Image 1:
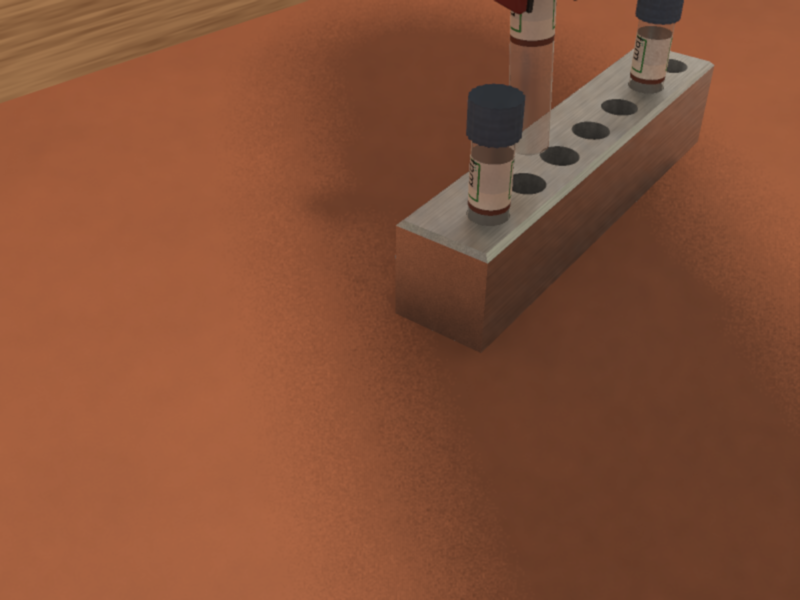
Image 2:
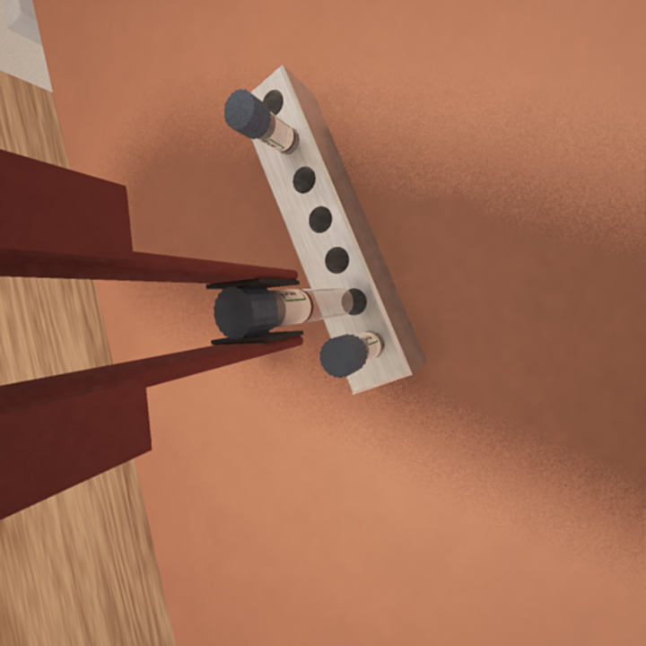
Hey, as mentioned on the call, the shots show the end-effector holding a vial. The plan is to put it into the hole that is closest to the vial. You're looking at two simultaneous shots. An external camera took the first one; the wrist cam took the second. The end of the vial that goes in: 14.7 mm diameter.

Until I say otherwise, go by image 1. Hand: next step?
Swing the vial's tail end 3° right and 2° towards the camera, pivoting on its tip. Move the vial 1.3 mm towards the camera. Then push it straight in.
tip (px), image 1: (528, 146)
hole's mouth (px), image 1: (525, 183)
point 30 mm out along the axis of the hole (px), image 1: (532, 108)
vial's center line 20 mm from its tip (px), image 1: (530, 94)
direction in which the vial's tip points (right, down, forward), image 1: [0.04, 0.82, 0.57]
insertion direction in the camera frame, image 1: [0.00, 0.79, 0.61]
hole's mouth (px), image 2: (353, 301)
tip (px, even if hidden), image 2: (341, 301)
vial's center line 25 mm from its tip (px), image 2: (316, 304)
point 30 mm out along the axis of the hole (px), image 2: (330, 304)
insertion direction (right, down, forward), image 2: [0.45, -0.08, 0.89]
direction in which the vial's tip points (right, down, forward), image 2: [0.51, -0.10, 0.86]
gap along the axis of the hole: 14.3 mm
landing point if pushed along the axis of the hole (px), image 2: (351, 301)
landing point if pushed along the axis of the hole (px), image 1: (524, 181)
